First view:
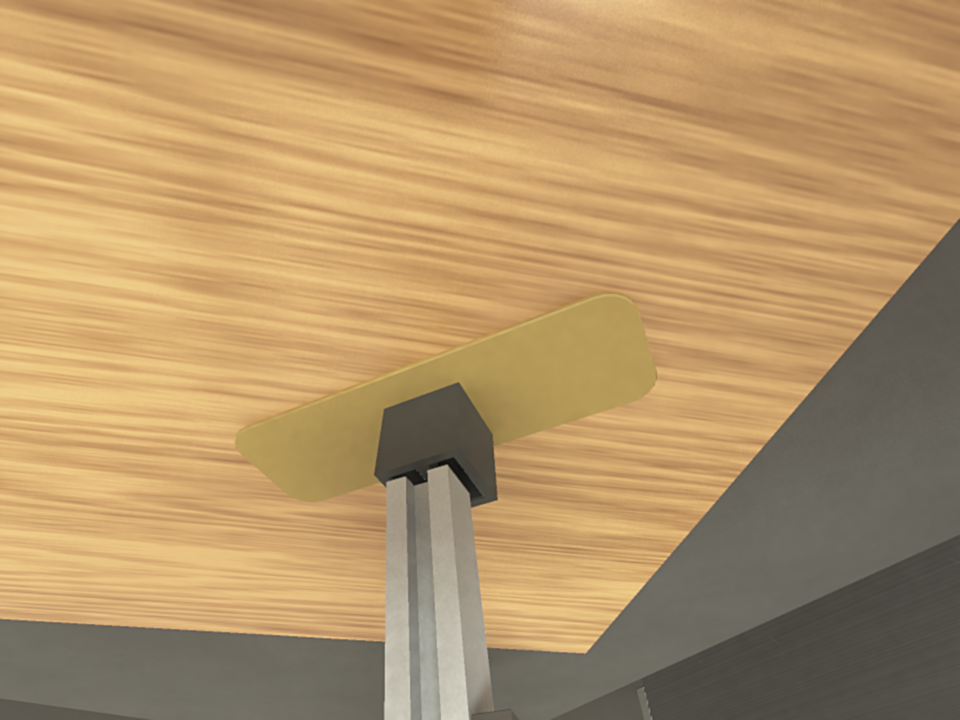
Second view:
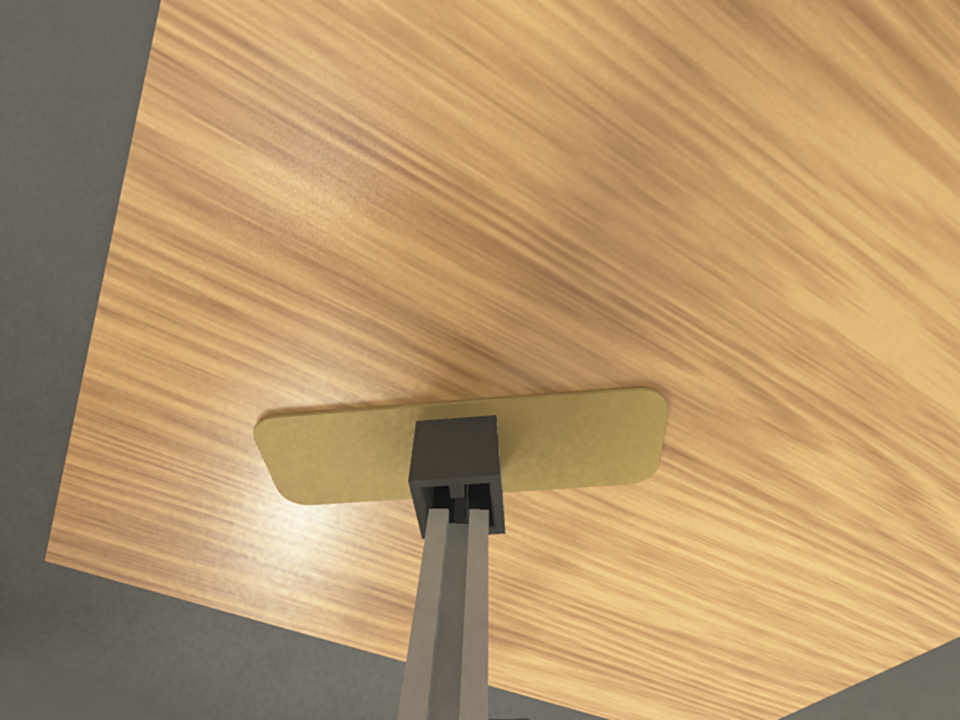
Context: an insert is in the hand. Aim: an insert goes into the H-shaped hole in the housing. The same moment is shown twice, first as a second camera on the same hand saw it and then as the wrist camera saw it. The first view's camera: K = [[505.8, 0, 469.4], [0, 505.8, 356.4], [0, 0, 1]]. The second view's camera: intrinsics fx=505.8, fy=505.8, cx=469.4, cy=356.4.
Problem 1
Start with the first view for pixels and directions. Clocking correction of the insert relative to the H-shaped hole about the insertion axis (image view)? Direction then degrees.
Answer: CCW 5 deg
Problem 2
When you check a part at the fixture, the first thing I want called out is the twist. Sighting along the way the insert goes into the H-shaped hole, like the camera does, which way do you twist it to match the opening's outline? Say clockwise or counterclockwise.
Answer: counterclockwise
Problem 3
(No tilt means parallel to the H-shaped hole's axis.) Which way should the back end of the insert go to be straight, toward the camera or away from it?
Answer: Toward the camera, by 7°.
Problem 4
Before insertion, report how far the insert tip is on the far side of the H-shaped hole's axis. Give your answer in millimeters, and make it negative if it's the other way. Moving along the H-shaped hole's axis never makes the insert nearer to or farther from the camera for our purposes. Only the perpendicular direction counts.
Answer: -5.1
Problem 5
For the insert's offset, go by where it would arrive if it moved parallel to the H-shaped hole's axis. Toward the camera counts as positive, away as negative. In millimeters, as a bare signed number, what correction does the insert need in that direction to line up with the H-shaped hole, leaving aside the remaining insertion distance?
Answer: -5.1
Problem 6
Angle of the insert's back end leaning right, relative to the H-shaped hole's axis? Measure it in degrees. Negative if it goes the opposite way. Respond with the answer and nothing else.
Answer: 5
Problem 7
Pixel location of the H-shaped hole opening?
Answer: [437, 488]
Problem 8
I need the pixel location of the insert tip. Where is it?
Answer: [429, 488]
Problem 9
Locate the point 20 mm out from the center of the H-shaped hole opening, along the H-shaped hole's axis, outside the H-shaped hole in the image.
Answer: [435, 554]
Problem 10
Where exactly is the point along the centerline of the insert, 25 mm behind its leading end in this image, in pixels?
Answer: [434, 584]
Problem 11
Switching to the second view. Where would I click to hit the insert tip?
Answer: [459, 531]
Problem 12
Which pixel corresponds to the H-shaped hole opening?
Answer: [459, 508]
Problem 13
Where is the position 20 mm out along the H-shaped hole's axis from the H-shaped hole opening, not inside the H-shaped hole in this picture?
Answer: [457, 571]
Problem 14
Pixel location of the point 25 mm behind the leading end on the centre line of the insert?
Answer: [454, 607]
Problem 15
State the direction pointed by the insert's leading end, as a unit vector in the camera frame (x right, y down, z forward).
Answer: [0.04, -0.43, 0.90]
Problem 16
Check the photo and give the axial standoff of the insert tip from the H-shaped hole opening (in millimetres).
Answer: 3.8
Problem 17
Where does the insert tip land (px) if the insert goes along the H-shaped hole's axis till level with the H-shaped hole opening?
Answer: [459, 521]
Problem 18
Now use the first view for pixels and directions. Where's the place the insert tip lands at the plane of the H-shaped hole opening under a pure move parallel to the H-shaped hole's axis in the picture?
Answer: [429, 476]
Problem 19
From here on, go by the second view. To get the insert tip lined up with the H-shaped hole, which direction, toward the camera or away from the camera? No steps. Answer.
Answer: toward
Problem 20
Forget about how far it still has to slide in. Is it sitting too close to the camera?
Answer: No
